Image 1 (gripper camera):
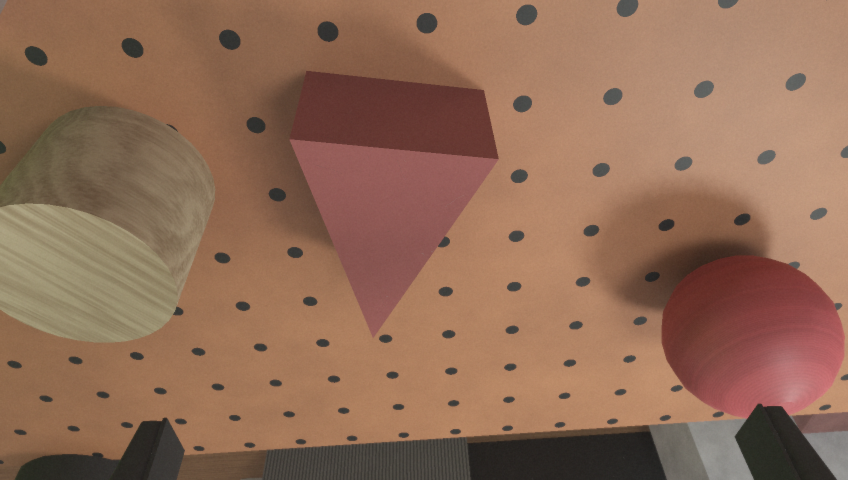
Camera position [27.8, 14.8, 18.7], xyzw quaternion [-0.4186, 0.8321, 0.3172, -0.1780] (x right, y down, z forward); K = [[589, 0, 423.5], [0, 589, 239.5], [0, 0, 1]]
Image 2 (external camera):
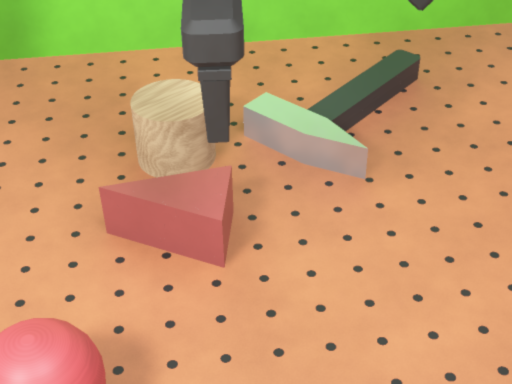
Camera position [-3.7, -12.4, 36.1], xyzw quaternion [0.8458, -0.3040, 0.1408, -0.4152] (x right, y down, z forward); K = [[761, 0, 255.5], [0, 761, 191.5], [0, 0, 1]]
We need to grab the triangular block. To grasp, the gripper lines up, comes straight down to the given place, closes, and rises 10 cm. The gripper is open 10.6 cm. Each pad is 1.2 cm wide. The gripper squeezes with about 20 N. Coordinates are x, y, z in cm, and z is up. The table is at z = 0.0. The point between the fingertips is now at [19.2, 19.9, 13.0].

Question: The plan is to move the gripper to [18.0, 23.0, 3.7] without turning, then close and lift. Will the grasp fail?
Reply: No.
